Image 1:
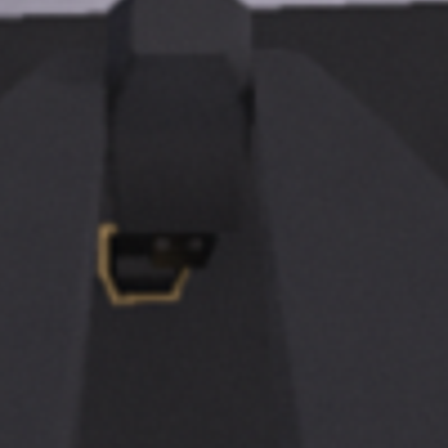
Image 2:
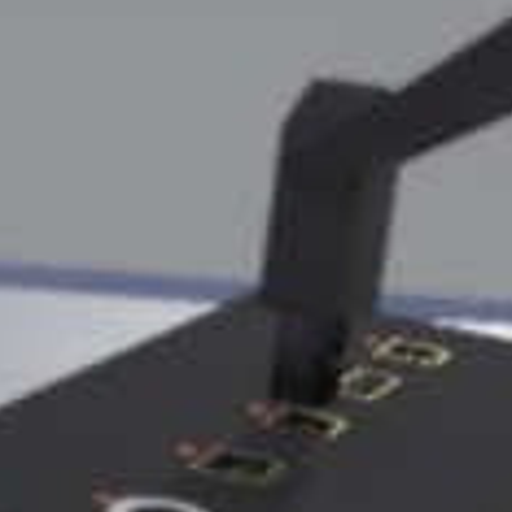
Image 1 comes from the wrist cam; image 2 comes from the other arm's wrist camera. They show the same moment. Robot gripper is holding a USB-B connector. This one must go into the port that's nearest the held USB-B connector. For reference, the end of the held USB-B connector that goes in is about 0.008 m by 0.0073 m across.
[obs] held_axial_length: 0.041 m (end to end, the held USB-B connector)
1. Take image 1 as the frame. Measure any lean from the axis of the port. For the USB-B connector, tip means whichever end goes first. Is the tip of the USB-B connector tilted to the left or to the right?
The tip is tilted to the left.
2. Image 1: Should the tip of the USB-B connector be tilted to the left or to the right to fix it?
The tip should be tilted to the right.
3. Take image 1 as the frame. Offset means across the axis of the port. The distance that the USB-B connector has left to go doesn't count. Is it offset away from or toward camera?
Away
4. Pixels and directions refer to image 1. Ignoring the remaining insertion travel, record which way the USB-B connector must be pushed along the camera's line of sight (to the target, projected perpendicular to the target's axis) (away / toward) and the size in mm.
Toward, 1.3 mm
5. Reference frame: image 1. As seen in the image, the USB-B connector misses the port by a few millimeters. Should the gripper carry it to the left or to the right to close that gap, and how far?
To the left, 4.0 mm
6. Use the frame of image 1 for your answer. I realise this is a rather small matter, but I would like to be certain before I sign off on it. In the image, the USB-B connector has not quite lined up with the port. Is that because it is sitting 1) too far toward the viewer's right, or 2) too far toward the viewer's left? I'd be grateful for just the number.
1
